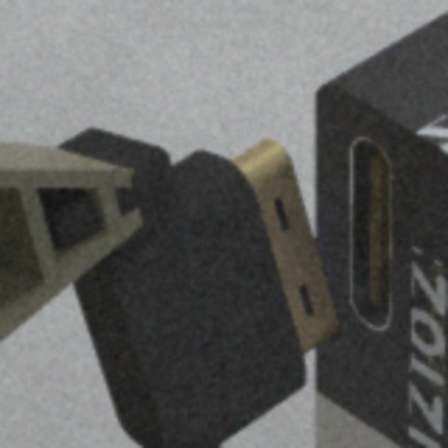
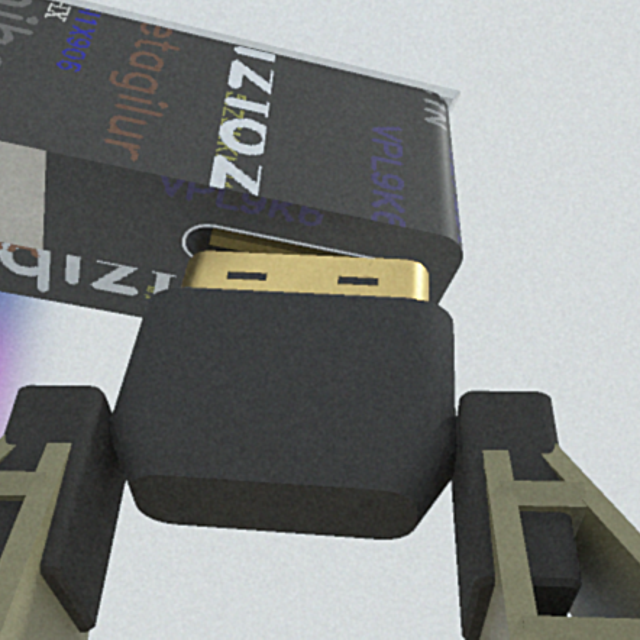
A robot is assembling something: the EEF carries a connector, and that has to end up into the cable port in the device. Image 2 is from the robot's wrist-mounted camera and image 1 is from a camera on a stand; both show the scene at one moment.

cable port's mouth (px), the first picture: (371, 235)
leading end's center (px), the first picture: (301, 237)
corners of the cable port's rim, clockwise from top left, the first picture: (352, 132), (391, 156), (388, 334), (351, 311)
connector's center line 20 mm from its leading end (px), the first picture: (184, 314)
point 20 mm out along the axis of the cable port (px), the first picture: (258, 305)
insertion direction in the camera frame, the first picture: [0.66, -0.49, 0.57]
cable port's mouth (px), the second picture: (298, 262)
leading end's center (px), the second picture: (307, 272)
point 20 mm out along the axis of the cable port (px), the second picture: (288, 391)
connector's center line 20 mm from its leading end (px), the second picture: (286, 410)
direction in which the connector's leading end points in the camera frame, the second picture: [0.10, -0.70, 0.71]
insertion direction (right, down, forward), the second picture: [0.04, -0.73, 0.68]
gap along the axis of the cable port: 7 mm
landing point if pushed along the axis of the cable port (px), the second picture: (309, 232)
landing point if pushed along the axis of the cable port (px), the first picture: (338, 214)

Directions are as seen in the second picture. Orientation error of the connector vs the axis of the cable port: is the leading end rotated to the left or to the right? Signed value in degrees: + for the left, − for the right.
-3.4

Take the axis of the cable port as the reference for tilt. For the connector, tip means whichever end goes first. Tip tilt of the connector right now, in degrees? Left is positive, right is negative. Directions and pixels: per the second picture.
-3.4°

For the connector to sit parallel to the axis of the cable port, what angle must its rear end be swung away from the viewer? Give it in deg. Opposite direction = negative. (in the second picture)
+1.9

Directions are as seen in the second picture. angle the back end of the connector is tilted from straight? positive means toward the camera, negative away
+1.9°

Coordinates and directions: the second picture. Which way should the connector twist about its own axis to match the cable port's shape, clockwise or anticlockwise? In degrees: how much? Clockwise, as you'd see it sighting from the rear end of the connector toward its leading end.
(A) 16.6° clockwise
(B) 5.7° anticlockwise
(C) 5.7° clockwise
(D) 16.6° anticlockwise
A

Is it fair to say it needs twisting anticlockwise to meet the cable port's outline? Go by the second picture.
No

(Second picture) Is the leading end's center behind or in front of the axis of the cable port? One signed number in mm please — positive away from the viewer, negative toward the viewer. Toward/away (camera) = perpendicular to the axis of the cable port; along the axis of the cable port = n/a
-6

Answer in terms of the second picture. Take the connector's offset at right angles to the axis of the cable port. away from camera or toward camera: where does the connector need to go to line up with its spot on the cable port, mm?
away from camera, 6 mm

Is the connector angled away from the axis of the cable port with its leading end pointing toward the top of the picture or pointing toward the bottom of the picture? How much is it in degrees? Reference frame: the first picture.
1.5° up
